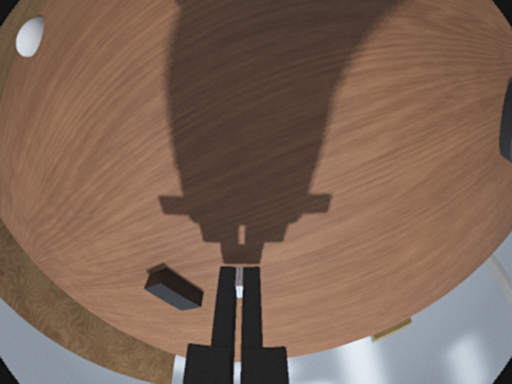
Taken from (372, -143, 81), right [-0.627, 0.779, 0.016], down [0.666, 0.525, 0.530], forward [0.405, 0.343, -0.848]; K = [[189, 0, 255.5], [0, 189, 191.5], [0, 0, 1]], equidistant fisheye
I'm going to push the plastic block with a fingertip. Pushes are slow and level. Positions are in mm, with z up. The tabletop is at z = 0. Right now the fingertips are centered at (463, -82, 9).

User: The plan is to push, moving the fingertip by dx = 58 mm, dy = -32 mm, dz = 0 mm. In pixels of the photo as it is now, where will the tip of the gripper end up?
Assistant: (168, 284)

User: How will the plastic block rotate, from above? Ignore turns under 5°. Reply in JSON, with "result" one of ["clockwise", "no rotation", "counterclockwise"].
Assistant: {"result": "counterclockwise"}
